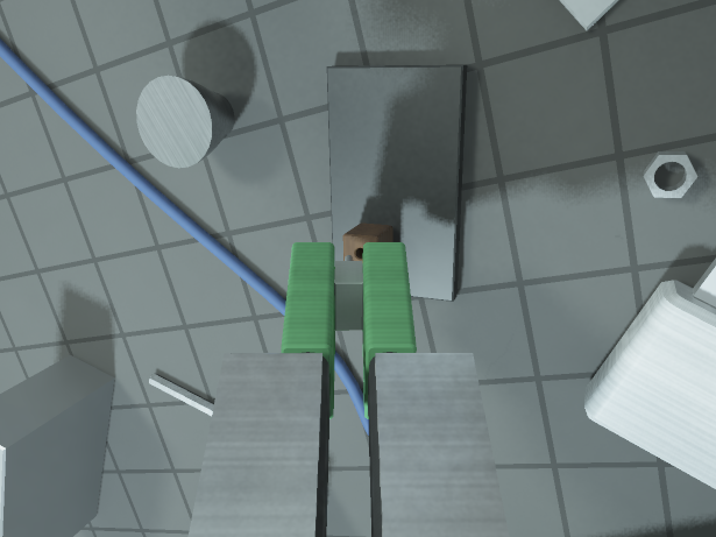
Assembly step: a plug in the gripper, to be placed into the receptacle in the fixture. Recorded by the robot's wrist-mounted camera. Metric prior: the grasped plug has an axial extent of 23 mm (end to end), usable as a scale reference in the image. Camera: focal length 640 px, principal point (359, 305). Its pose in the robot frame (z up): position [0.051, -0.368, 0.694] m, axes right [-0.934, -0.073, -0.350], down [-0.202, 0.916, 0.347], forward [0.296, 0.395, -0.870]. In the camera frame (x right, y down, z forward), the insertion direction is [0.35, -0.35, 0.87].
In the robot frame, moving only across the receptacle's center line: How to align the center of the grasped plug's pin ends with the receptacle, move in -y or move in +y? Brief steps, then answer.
Move right ≈ 0.0 mm, along [-1.00, -0.08, 0.00]
Move down in the image ≈ 1.2 mm, along [-0.08, 1.00, 0.00]
y: 0.0 × -0.08 + 1.2 × 1.0 = 1.2 mm
=> +y

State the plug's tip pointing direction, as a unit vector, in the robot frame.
[0.37, -0.01, -0.93]

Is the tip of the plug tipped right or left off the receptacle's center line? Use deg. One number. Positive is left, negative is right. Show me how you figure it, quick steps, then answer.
Tip at (348, 268)
20 mm back along its center line: (348, 301)
If it were straight, that would be at (315, 295)
The difference has a component of 31.3 px right
At about 4.29 px/mm, that's 31.3 / 4.29 = 7.3 mm
Its back end leans asin(7.3 / 20) = 21° that way, so its tip points left
=> 21

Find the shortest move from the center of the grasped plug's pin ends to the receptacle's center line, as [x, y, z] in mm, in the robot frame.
[0.0, 1.2, 0.0]

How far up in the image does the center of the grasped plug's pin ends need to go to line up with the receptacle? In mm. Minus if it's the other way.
-1.2

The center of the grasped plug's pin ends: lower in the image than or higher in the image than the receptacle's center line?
higher

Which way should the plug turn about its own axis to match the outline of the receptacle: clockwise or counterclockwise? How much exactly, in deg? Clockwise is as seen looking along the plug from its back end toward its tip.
counterclockwise, 2°

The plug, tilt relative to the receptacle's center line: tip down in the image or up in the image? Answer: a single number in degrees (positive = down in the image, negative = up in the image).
-2

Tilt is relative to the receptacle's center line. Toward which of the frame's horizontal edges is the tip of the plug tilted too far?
Toward the top edge

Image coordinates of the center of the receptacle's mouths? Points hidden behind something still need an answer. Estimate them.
(360, 263)

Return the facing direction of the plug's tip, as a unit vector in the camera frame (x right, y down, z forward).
[-0.02, -0.40, 0.91]

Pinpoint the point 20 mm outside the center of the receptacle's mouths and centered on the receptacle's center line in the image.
(330, 288)

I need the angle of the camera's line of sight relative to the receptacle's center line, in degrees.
27°

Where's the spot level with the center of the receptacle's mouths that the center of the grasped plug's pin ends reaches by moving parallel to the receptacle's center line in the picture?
(360, 258)

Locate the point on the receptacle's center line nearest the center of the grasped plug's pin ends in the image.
(348, 273)

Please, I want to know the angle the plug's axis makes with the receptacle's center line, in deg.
22°
